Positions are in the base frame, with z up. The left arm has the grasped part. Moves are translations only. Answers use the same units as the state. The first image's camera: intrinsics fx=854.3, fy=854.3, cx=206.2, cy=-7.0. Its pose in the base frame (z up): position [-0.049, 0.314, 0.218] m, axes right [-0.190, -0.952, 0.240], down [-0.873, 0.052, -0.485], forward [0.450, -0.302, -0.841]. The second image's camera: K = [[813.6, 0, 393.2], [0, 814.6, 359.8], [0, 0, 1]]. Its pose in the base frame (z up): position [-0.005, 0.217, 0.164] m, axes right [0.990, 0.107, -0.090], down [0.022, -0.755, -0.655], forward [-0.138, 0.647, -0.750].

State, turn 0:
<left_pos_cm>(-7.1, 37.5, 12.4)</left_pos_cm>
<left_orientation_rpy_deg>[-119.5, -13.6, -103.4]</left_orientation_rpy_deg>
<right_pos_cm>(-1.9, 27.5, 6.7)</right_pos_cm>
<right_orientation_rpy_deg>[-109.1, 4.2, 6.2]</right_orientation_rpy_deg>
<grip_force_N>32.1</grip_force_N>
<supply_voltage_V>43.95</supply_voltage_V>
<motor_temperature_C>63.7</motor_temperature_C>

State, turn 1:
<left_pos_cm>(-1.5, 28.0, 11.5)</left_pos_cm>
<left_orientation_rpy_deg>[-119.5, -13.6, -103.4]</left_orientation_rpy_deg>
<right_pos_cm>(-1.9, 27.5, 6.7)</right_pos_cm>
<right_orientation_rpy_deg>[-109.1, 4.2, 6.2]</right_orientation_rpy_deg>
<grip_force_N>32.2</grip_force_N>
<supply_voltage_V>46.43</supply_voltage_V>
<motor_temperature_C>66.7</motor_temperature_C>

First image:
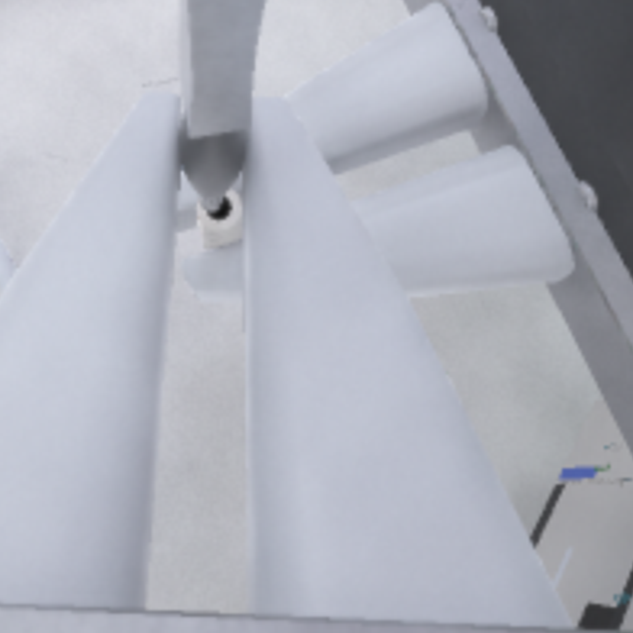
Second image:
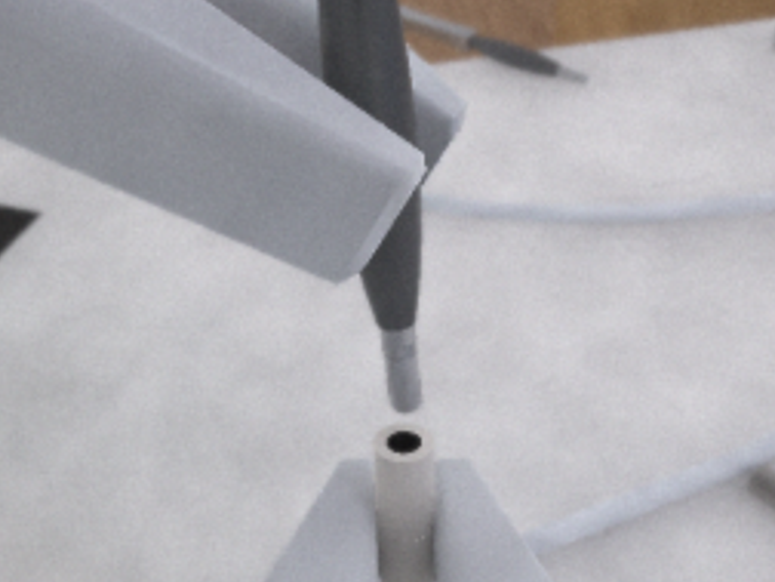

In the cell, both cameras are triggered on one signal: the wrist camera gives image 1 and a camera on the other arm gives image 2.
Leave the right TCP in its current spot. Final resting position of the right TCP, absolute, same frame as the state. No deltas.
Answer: (-1.9, 27.5, 6.7)
